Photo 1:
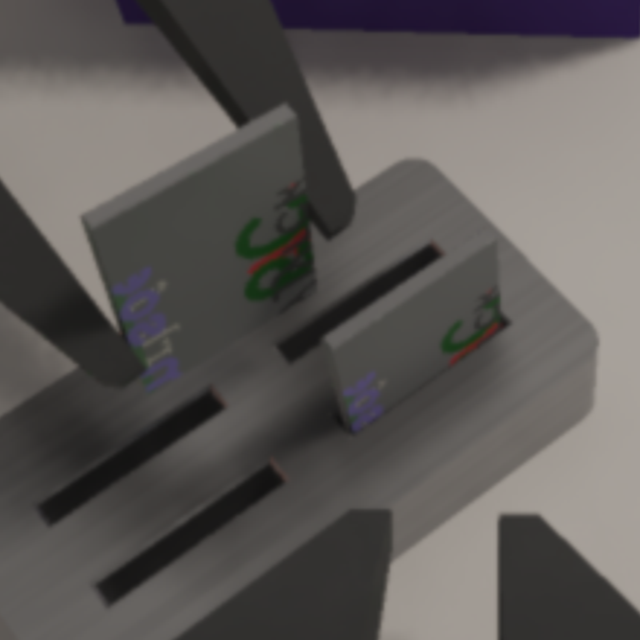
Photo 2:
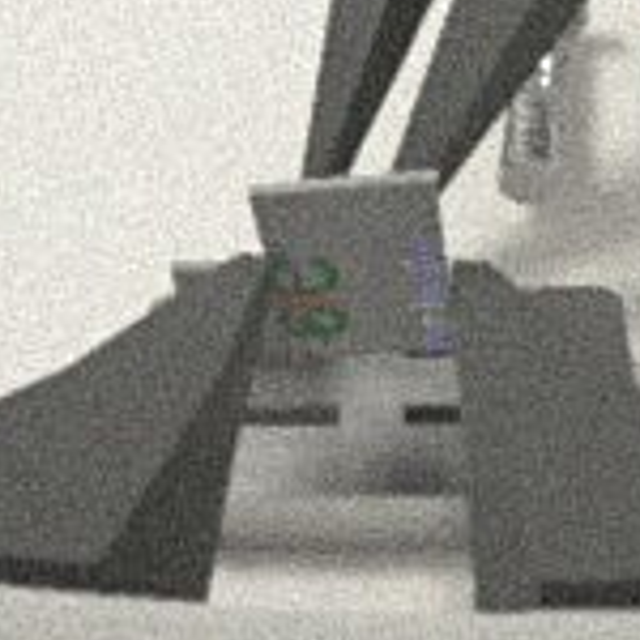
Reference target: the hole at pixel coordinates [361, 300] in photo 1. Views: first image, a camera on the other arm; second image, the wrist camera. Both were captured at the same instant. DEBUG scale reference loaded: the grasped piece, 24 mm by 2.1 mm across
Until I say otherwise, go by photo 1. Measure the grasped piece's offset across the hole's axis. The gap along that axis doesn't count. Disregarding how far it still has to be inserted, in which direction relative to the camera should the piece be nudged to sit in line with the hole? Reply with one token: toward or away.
away

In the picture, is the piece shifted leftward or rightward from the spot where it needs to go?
It's shifted leftward.

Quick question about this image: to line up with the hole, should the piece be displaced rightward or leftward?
It should be displaced rightward.

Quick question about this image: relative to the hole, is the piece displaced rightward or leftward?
It's displaced leftward.

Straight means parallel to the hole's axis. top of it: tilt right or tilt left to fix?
left
